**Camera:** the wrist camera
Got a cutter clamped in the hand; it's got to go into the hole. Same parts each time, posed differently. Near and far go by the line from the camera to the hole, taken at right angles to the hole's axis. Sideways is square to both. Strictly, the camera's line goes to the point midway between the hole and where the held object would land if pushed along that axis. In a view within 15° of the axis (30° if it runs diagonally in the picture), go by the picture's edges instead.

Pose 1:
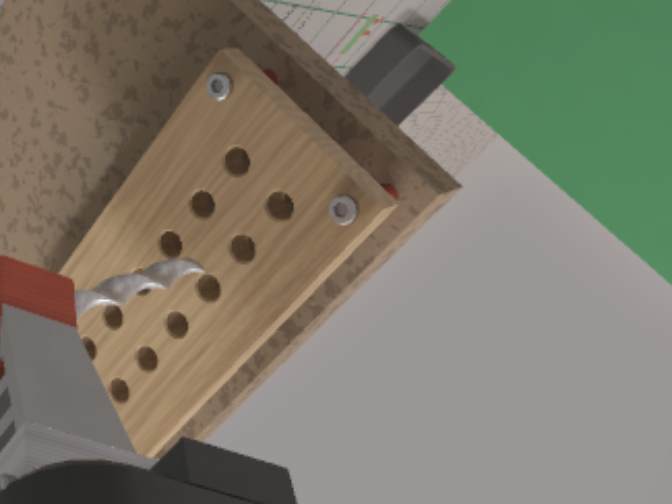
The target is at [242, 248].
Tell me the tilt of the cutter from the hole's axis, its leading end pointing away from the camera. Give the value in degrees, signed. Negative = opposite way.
0
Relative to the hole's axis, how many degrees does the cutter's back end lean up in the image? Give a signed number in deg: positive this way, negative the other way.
0
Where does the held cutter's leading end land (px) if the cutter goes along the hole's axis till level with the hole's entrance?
[242, 248]

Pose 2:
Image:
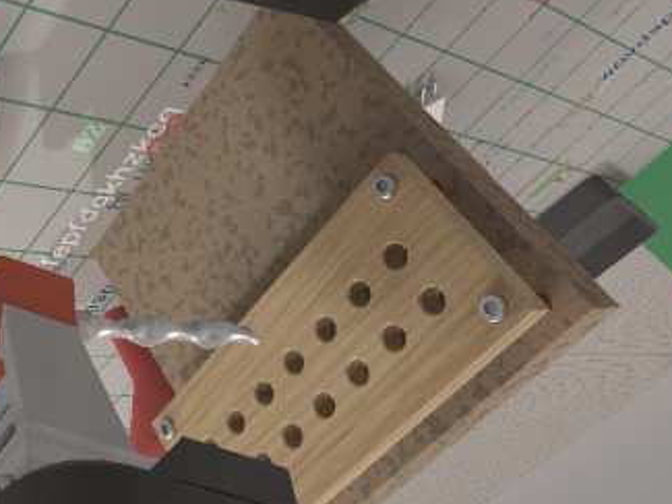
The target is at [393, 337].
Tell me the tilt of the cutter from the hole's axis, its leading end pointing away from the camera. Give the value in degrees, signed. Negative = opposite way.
-6
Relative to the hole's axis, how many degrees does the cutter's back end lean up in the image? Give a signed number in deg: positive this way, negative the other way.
+5
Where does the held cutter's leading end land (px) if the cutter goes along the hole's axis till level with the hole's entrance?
[428, 320]

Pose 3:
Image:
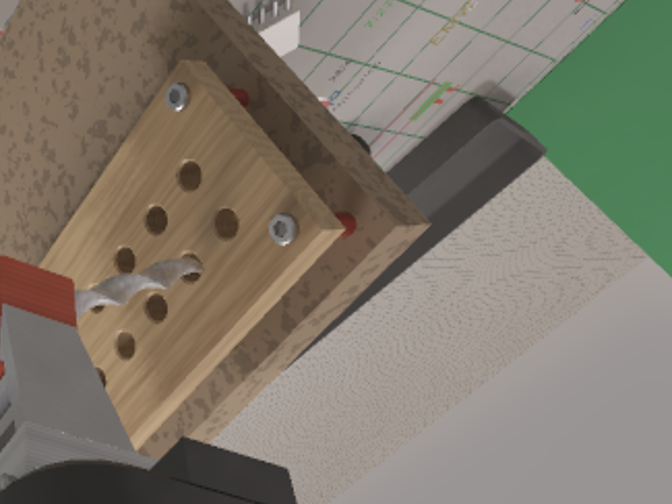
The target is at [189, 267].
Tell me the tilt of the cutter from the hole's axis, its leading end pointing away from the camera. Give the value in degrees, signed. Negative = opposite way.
+6
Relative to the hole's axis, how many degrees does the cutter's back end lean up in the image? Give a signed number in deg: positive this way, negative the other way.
-8
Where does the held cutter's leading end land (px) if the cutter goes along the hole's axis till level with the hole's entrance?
[200, 264]

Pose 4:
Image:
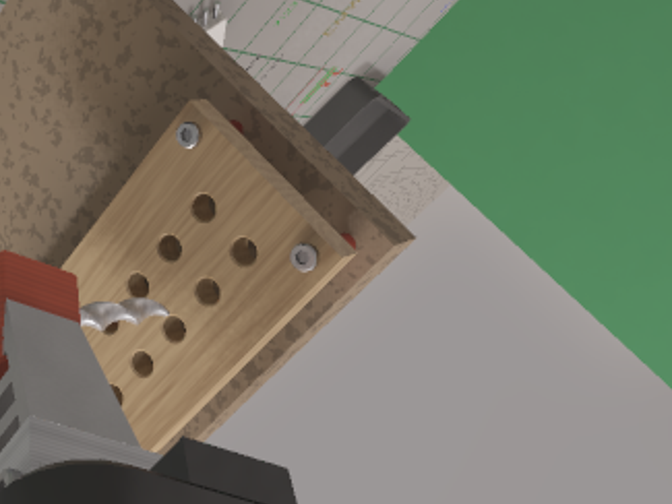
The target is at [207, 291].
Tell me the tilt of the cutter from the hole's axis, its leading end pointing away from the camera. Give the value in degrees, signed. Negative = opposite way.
+9
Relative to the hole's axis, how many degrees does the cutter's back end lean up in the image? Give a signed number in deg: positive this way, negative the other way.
+5
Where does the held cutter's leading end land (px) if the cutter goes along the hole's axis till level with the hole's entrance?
[207, 292]

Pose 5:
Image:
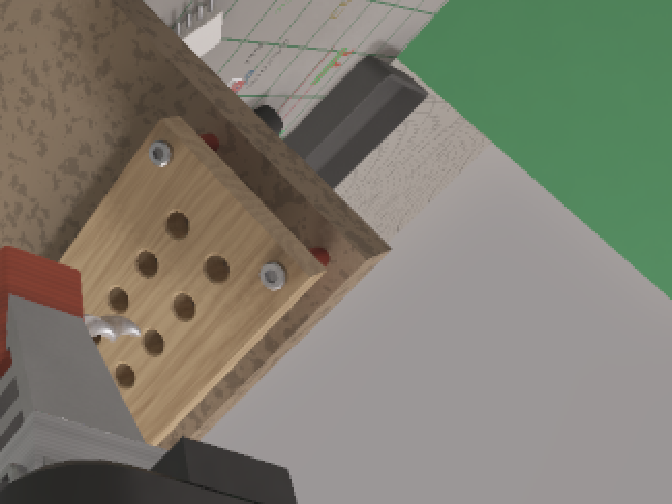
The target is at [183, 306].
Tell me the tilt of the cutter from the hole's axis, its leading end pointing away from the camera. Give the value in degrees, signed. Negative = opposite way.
+21
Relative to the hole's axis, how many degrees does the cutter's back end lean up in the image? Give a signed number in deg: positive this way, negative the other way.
+7
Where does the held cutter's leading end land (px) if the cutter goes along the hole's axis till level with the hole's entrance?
[183, 307]

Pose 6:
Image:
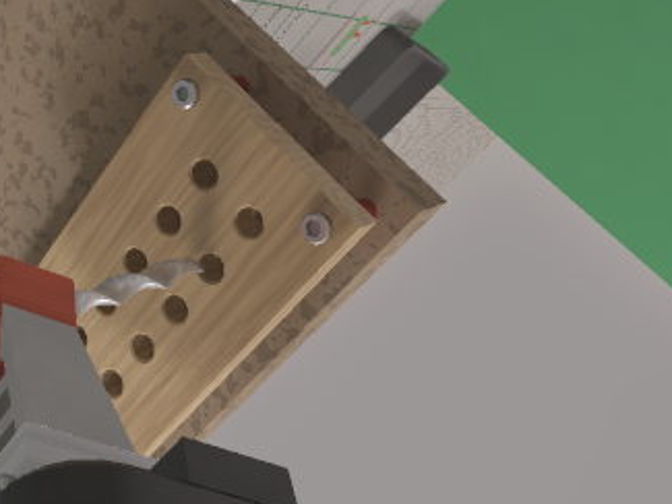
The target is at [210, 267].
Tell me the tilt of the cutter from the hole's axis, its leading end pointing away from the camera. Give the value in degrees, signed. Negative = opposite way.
0
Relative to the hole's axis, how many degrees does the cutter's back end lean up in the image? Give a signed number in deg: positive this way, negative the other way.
0
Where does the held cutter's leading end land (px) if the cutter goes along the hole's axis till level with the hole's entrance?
[196, 263]

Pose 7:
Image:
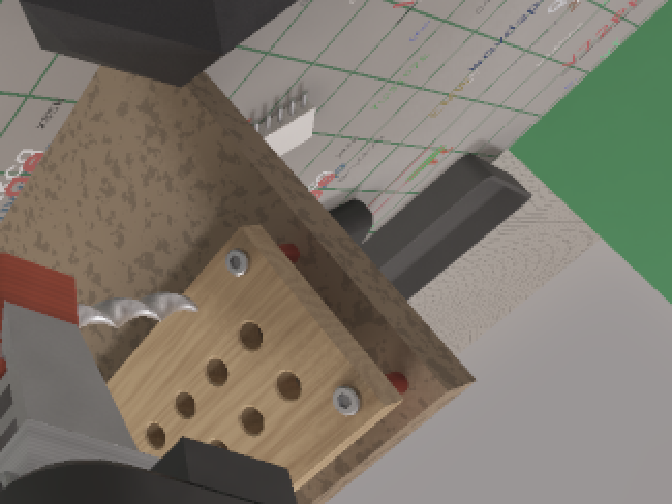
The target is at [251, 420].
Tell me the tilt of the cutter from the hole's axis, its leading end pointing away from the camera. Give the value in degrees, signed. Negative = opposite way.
+7
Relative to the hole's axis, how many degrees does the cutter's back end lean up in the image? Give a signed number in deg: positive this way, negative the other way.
+1
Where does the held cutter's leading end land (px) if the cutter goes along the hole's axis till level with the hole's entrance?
[252, 290]

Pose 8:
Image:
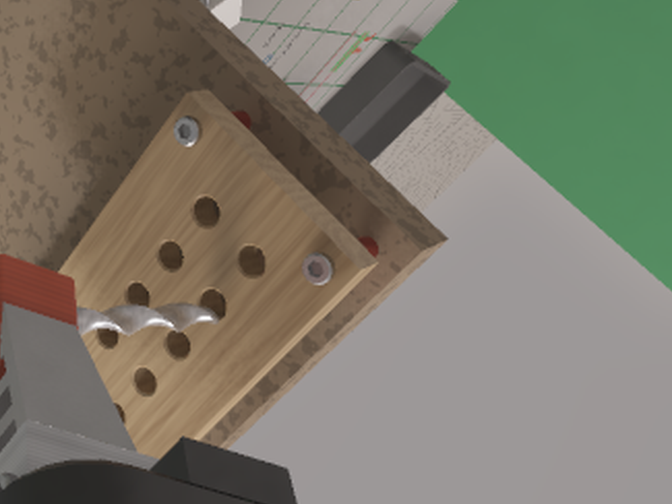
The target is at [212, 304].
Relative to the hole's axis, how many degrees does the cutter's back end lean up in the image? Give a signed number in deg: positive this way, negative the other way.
+12
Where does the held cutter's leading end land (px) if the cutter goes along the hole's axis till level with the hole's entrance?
[215, 312]
